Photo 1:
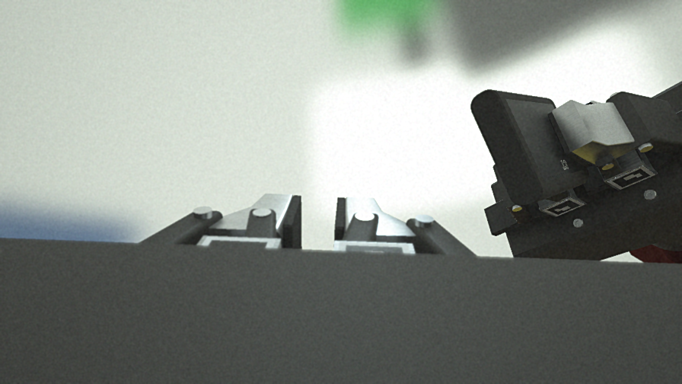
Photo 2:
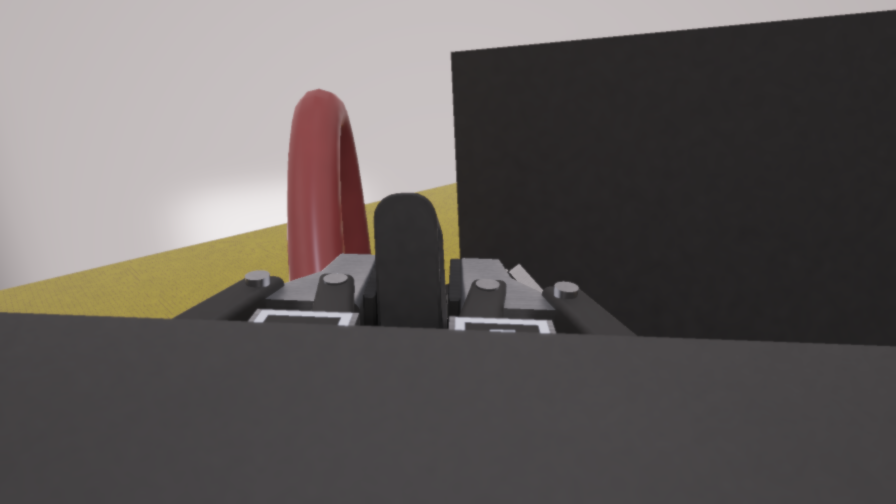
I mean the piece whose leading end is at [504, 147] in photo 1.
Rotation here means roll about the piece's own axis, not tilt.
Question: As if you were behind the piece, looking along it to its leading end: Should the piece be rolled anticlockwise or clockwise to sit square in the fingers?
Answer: clockwise
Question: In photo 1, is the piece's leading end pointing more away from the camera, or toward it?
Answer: toward
